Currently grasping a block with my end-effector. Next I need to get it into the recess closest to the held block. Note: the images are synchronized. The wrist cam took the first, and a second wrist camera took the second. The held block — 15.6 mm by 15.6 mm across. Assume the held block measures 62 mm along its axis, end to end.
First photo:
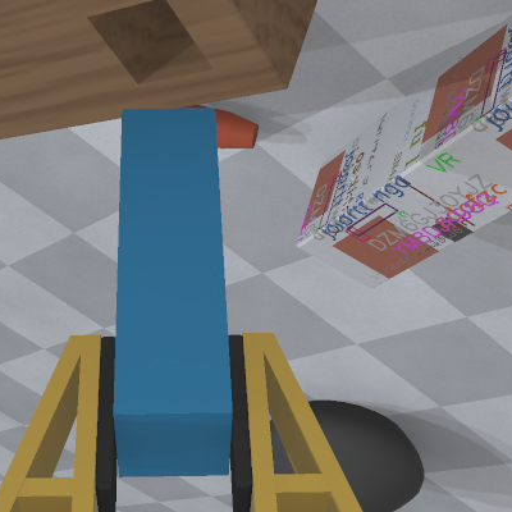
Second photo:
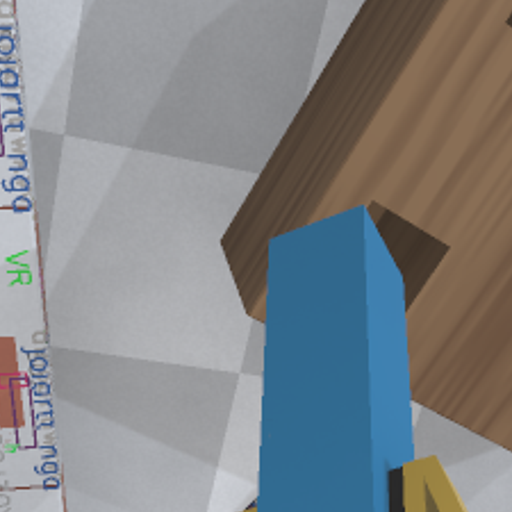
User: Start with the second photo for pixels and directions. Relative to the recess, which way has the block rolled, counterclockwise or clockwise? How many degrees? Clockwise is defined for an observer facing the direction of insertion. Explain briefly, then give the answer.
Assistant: Across its tip, its midline runs from (292, 275) to (383, 242)
Matched to the recess, that would run from (308, 290) to (367, 225)
So it's rolled about 30° clockwise
Answer: clockwise, 30°
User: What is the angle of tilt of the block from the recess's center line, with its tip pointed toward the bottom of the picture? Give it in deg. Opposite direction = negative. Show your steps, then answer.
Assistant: Tip at (337, 258)
30 mm back along its center line: (338, 399)
If it were straight, that would be at (384, 340)
The difference has a component of 62.1 px toward the bottom of the picture
At about 6.58 px/mm, that's 62.1 / 6.58 = 9.4 mm
Its rear end leans asin(9.4 / 30) = 18° that way, so its tip points toward the top of the picture
Answer: -18
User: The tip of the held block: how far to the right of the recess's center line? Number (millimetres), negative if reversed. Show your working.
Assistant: Tip at (337, 258), recess at (384, 265)
Gap along the axis ≈ 11.8 mm
Pushed straight in, it lands at (322, 232)
Its miss has a component of 63.0 px left
Scale that way ≈ 5.91 px/mm
Offset = 63.0 / 5.91 = 10.7 mm
Answer: -10.7
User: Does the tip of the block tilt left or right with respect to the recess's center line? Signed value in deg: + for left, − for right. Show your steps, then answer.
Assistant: Tip at (337, 258)
30 mm back along its center line: (338, 399)
If it were straight, that would be at (384, 340)
The difference has a component of 42.1 px left
At about 7.18 px/mm, that's 42.1 / 7.18 = 5.9 mm
Its rear end leans asin(5.9 / 30) = 11° that way, so its tip points right
Answer: -11
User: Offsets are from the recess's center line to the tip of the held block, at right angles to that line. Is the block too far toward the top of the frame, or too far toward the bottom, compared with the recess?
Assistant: Too far toward the top
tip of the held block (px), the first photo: (169, 144)
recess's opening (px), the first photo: (150, 43)
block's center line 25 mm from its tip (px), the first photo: (170, 248)
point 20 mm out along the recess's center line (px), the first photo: (112, 133)
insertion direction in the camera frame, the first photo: [0.30, -0.85, 0.43]
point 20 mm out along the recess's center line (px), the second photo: (416, 313)
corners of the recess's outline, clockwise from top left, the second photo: (372, 199), (450, 247), (396, 326), (318, 283)
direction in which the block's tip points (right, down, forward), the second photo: [-0.02, -0.78, 0.63]
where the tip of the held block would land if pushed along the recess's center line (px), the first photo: (189, 93)
